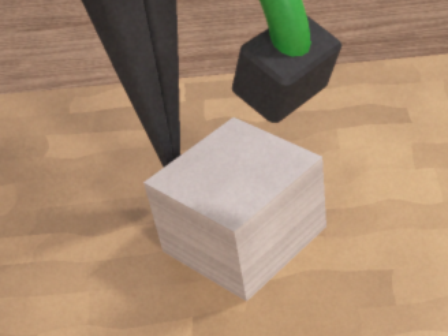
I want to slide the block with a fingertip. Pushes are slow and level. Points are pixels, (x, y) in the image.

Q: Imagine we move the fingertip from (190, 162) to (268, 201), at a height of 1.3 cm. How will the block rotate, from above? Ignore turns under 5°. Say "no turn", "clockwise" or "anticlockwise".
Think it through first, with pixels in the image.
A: In the image, it goes mostly right.
The center of mass is at (239, 205). Projected to the push's height, it's at (242, 220).
The push's line passes above the center of mass.
Pushing right, above the center of mass, turns it clockwise.
Answer: clockwise
